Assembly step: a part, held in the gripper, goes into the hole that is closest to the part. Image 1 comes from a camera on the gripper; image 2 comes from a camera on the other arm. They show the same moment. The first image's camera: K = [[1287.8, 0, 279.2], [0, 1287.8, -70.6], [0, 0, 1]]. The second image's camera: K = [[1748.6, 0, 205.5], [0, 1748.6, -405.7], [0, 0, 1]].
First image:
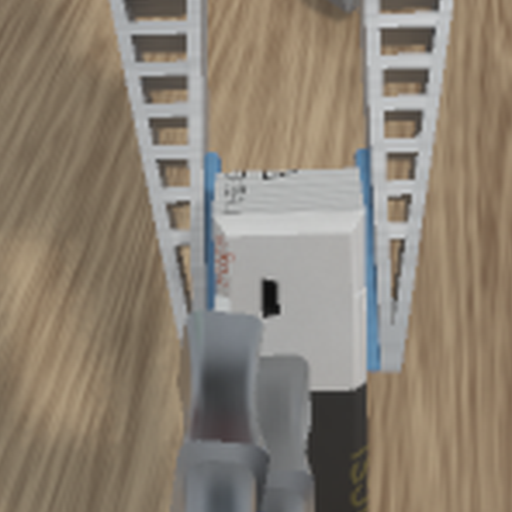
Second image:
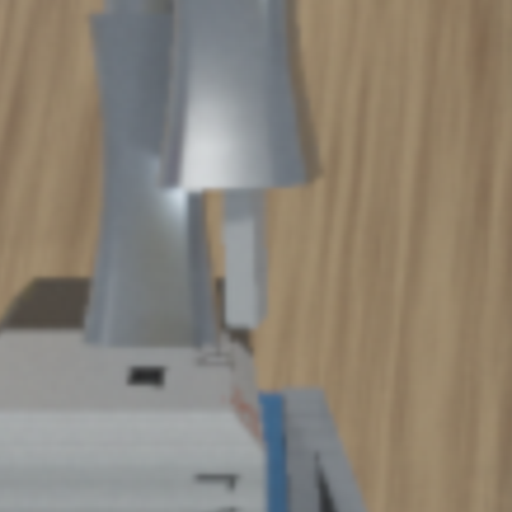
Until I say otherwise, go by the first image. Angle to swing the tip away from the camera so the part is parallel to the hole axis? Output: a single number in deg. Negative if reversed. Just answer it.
+3
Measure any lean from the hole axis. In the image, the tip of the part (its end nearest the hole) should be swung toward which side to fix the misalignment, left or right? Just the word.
right
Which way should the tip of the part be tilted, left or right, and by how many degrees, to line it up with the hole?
Right, 2 degrees
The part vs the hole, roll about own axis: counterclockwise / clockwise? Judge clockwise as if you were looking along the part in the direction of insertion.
clockwise
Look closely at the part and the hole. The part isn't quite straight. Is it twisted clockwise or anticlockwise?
clockwise
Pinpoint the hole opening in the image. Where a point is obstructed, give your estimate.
(270, 298)
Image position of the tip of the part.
(220, 312)
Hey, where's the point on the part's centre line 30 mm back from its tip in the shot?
(218, 459)
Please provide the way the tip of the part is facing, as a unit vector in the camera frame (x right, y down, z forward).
[-0.04, -0.34, 0.94]
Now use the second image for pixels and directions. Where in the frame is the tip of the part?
(247, 321)
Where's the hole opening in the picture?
(146, 375)
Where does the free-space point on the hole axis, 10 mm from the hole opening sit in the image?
(147, 231)
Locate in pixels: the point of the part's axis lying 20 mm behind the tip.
(238, 40)
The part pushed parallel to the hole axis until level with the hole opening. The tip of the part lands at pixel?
(247, 376)
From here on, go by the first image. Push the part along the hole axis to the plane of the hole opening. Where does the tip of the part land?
(221, 298)
